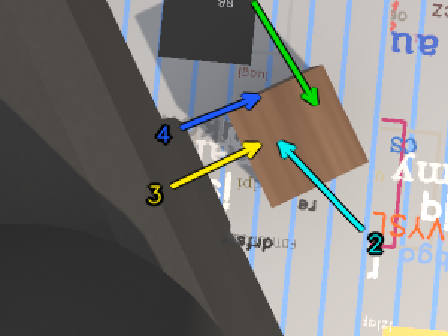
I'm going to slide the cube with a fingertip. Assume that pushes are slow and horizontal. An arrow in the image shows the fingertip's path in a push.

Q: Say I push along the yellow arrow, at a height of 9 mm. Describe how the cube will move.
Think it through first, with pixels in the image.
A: The push goes from (172, 185) to (258, 145).
In the image, it goes mostly right.
The center of mass is at (292, 132).
The push's line passes through the center of mass.
Pushing right, through the center of mass, slides it with almost no turn.
Answer: It slides along with almost no turn.
